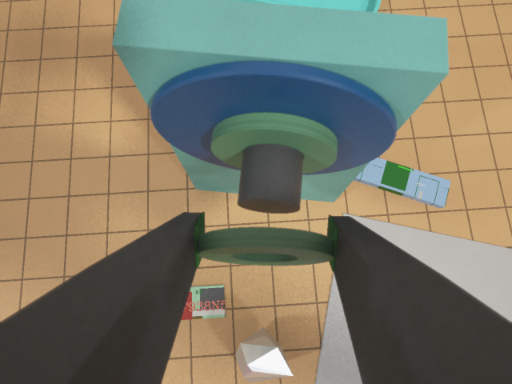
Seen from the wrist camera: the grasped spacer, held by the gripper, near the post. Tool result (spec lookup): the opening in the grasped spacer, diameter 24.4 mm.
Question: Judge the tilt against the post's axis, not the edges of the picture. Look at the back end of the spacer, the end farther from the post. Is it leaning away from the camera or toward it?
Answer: Toward it
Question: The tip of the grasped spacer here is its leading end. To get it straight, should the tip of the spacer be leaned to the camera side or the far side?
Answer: Lean it 3° to the camera side.
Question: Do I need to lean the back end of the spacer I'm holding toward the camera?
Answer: No.
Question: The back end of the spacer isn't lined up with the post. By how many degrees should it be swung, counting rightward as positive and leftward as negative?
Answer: -4°
